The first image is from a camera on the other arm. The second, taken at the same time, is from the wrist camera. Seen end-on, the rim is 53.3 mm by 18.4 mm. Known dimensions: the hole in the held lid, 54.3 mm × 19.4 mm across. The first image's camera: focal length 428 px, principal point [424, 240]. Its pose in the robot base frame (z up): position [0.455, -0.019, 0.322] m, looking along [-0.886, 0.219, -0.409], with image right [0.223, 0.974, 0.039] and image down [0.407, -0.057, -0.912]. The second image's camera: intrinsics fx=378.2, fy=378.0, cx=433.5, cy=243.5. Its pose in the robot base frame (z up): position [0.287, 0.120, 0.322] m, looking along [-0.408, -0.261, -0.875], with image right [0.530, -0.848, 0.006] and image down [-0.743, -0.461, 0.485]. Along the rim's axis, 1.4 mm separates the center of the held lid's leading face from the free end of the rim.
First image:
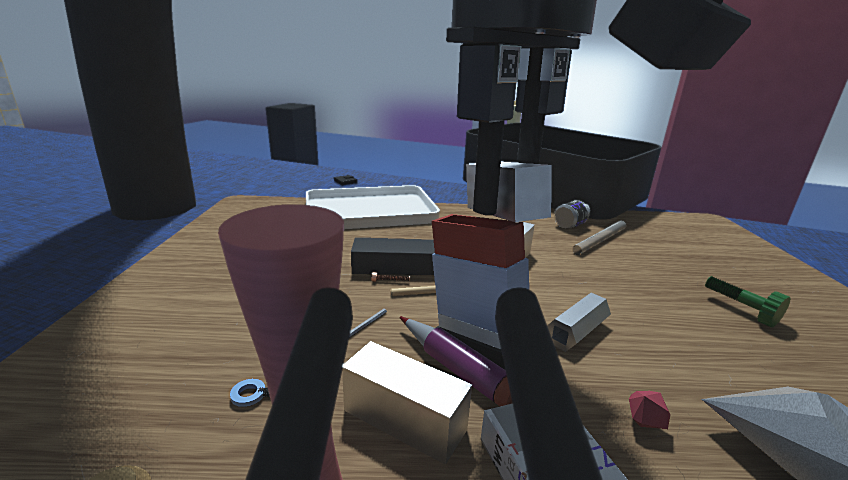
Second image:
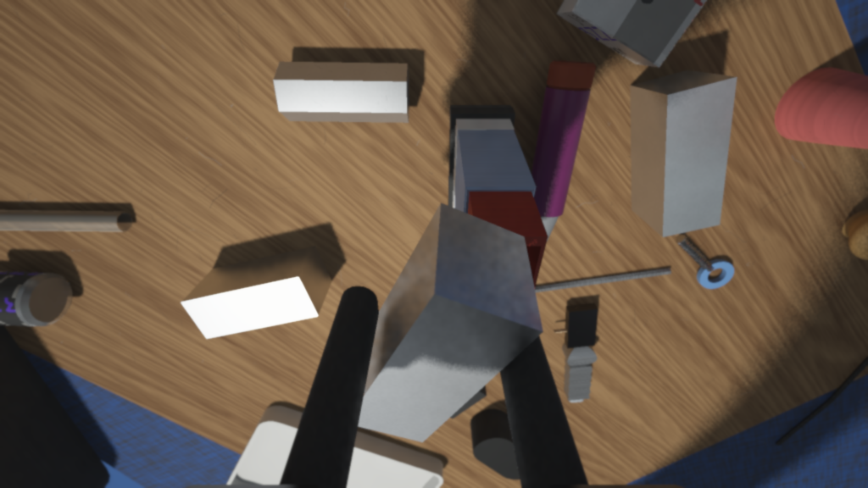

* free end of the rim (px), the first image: [475, 221]
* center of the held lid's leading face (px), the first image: [505, 212]
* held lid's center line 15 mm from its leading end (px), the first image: [505, 187]
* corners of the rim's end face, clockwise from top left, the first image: [431, 220], [451, 214], [523, 222], [504, 230]
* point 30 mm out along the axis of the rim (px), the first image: [471, 169]
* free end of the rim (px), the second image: [500, 305]
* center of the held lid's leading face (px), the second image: [433, 292]
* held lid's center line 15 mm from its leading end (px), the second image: [430, 336]
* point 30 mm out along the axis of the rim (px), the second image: [517, 402]
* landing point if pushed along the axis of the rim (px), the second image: [433, 288]
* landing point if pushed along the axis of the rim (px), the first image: [505, 214]
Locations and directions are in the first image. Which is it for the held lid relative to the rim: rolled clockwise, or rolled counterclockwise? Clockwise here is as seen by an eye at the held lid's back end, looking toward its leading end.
clockwise
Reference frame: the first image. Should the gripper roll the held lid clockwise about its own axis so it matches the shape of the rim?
no
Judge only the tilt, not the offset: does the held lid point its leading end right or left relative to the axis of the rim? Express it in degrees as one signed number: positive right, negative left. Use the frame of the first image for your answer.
-2
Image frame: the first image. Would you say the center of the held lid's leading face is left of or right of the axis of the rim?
right
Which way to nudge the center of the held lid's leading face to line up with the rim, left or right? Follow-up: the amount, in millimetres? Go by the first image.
18.0 mm left
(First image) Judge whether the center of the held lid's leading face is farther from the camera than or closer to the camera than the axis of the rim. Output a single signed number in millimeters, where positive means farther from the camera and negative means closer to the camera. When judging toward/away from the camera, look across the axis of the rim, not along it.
11.1
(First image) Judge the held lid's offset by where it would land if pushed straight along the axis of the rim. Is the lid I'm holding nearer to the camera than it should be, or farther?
It's farther than it should be.
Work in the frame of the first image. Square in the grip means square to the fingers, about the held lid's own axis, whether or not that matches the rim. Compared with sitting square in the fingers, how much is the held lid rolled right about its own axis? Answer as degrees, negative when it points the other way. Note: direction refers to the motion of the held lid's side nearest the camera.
-24
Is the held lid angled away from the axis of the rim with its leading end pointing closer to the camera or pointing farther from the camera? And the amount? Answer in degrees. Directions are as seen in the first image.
3° closer
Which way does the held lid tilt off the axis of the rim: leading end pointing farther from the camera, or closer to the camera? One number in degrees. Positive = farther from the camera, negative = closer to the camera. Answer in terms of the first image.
-3
